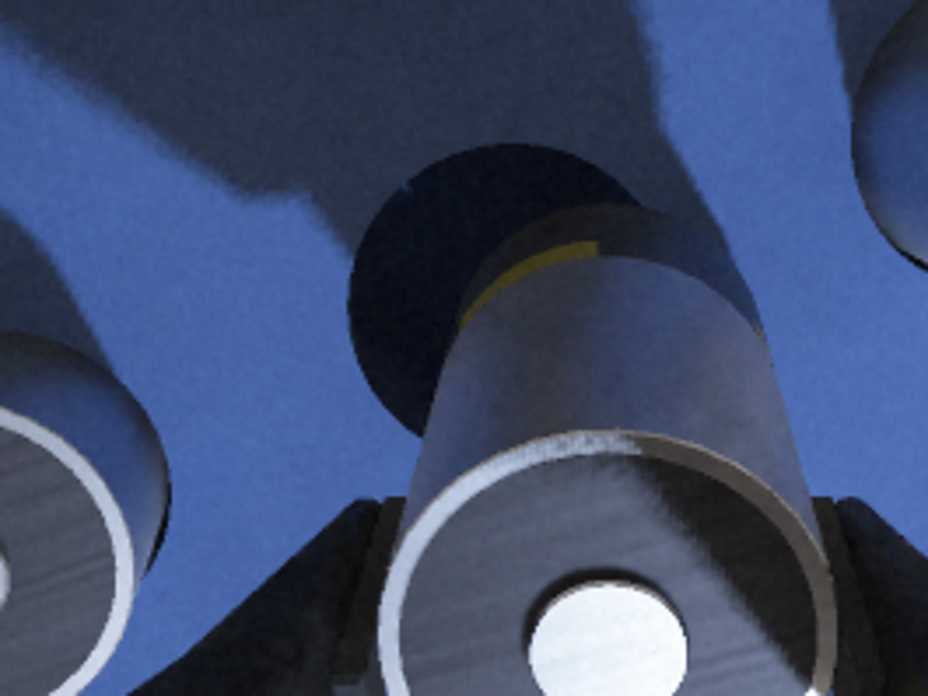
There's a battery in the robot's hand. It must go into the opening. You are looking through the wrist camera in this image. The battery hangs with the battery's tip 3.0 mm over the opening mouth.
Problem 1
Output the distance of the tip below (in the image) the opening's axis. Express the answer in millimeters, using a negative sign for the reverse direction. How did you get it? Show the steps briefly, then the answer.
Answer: Tip at [608, 353], opening at [513, 307]
Gap along the axis ≈ 3.0 mm
Pushed straight in, it lands at [604, 346]
Its miss has a component of 42.6 px toward the bottom of the picture
Scale that way ≈ 9.1 px/mm
Offset = 42.6 / 9.1 = 4.7 mm
Final answer: 4.7
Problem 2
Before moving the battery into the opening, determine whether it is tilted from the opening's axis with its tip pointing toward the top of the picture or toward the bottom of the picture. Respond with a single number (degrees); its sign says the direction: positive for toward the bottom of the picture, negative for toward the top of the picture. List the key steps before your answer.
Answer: Tip at [608, 353]
50 mm back along its center line: [608, 573]
If it were straight, that would be at [709, 506]
The difference has a component of 65.2 px toward the bottom of the picture
At about 12.23 px/mm, that's 65.2 / 12.23 = 5.3 mm
Its rear end leans asin(5.3 / 50) = 6° that way, so its tip points toward the top of the picture
Final answer: -6
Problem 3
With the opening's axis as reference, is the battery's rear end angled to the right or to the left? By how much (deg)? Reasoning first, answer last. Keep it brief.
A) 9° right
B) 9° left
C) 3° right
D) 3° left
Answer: Tip at [608, 353]
50 mm back along its center line: [608, 573]
If it were straight, that would be at [709, 506]
The difference has a component of 98.6 px to the left
At about 12.81 px/mm, that's 98.6 / 12.81 = 7.7 mm
Its rear end leans asin(7.7 / 50) = 9° that way, so its tip points to the right
Final answer: B
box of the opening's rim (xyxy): [347, 143, 673, 463]
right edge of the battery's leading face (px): [763, 355]
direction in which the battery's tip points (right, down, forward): [-0.01, -0.36, 0.93]
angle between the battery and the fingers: 0°
